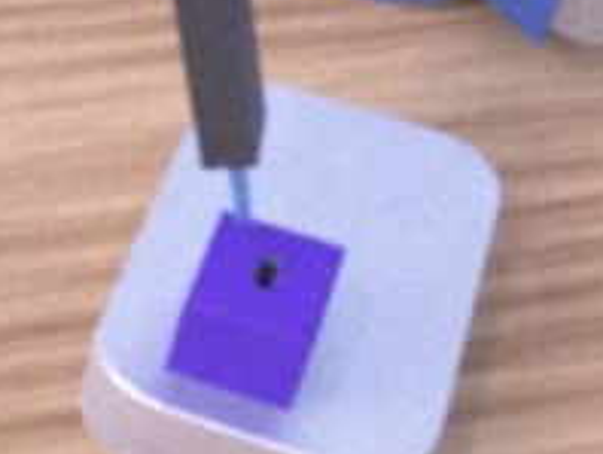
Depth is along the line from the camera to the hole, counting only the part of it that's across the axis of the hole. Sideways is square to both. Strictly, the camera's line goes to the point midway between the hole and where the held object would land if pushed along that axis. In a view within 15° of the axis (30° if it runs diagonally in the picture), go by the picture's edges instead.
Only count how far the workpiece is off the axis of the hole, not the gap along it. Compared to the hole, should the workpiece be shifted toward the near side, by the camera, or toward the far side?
Toward the near side, 7 mm.

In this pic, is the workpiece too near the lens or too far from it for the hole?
Too far

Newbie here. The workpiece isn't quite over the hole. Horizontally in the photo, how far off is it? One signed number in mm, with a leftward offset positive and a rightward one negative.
+5 mm

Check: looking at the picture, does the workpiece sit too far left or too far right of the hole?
Too far left

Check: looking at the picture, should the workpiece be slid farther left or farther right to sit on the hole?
Farther right

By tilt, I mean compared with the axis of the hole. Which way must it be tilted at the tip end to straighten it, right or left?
left
